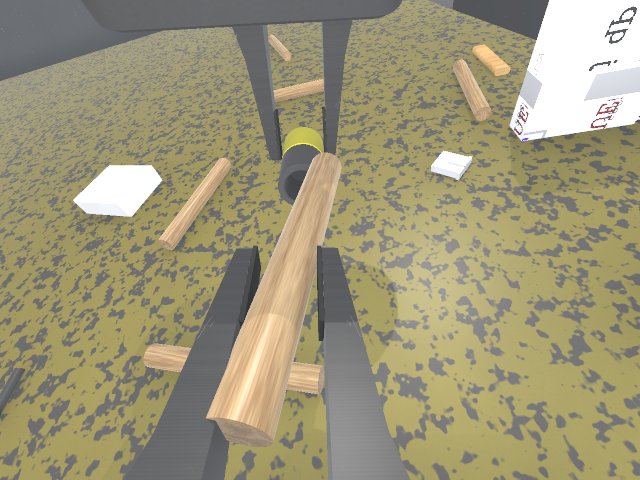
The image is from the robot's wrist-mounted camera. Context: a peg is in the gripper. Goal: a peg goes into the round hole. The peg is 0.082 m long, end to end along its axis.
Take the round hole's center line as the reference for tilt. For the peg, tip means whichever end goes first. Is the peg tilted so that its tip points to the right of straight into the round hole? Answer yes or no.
yes
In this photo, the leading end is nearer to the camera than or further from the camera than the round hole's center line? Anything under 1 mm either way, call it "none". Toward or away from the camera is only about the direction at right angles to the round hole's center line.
nearer
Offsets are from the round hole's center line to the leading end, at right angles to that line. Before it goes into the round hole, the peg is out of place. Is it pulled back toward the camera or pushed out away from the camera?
Pulled back
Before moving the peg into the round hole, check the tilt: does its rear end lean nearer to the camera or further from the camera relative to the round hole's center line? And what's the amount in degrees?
further, 0.9°
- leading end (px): (326, 166)
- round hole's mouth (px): (302, 187)
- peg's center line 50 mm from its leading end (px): (291, 270)
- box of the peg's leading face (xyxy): [311, 152, 341, 180]
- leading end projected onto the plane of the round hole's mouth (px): (325, 162)
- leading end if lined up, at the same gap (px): (302, 191)
